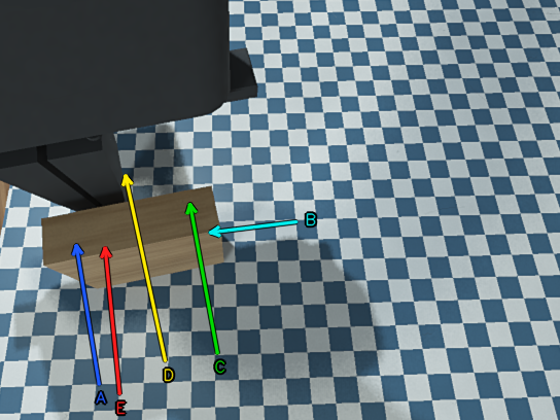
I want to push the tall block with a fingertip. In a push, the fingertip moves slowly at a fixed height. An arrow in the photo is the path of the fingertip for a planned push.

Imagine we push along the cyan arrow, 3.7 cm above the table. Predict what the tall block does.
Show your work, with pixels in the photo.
The push goes from (296, 221) to (210, 232).
In the photo, it goes mostly left.
The center of mass is at (146, 243). Projected to the push's height, it's at (143, 239).
The push's line passes through the center of mass.
Pushing left, through the center of mass, slides it with almost no turn.
Answer: It slides along with almost no turn.
